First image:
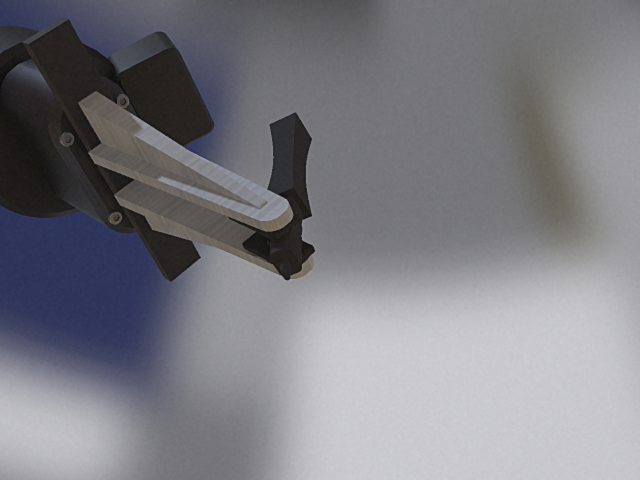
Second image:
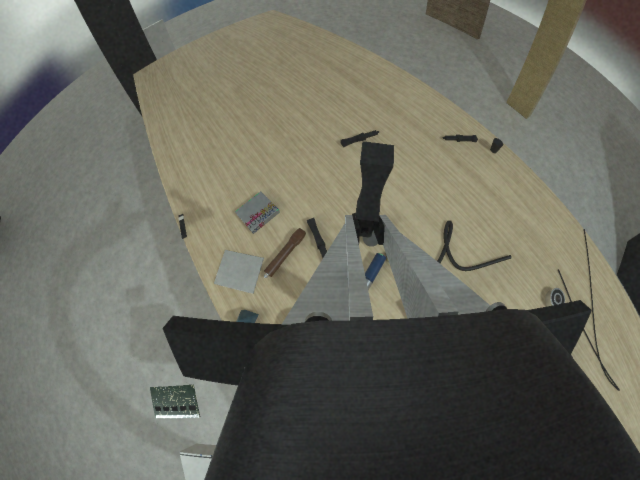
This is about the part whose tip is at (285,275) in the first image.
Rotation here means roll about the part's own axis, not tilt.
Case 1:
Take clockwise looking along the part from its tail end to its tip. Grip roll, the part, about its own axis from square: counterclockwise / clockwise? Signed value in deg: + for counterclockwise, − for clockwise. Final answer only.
-9
